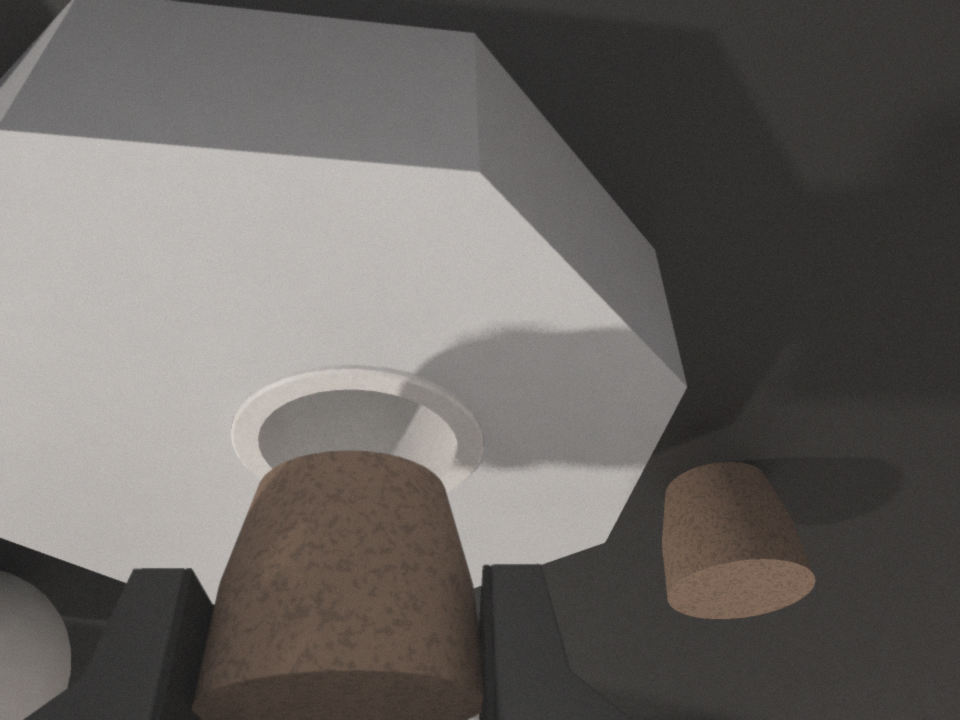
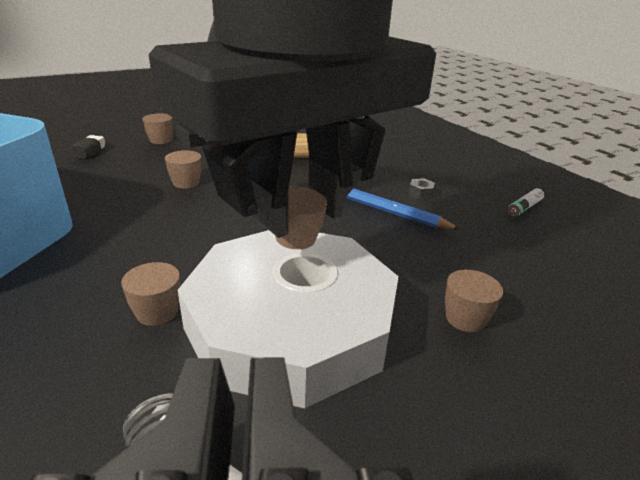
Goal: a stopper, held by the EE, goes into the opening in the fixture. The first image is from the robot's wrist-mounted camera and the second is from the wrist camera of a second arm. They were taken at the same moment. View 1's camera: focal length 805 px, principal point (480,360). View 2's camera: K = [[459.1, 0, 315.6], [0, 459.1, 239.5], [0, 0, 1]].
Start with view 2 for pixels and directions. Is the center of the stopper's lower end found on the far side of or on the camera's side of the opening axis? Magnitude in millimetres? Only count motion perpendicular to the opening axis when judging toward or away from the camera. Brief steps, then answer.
View 2: leading end at (295,237), opening at (305,270)
View 1: leading end at (353,496), opening at (359,449)
Let g be the gap along the axis, d the offset away from view 2's camera, and s the offset to the right in view 2
s ≈ -5.8 mm
In view 2 it looks 17.6 mm out along the axis: 0.81 g + 0.59 d + 0.01 s = 17.6
In view 1 it looks 5.5 mm out along the axis: 0.84 g - 0.48 d + 0.26 s = 5.5
Solving: g = 14.3 mm, d = 10.4 mm
=> far side, 10.4 mm
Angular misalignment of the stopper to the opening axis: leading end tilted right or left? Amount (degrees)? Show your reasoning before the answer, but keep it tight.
Leading end at (295,237)
20 mm back along its center line: (298,206)
If it were straight, that would be at (296,205)
The difference has a component of 2.3 px right
At about 1.93 px/mm, that's 2.3 / 1.93 = 1.2 mm
Its back end leans asin(1.2 / 20) = 3° that way, so its leading end points left
=> left, 3°
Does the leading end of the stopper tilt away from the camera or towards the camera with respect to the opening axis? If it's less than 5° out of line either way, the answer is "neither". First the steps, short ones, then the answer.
Leading end at (295,237)
20 mm back along its center line: (298,206)
If it were straight, that would be at (296,205)
The difference has a component of 0.6 px towards the camera
At about 0.91 px/mm, that's 0.6 / 0.91 = 0.7 mm
Its back end leans asin(0.7 / 20) = 2° that way, so its leading end points away from the camera
=> neither
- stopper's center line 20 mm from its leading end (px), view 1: (345,671)
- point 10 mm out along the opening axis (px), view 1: (353,512)
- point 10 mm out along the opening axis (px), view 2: (306,255)
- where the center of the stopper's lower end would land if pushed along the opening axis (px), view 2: (295,259)
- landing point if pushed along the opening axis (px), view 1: (361,399)
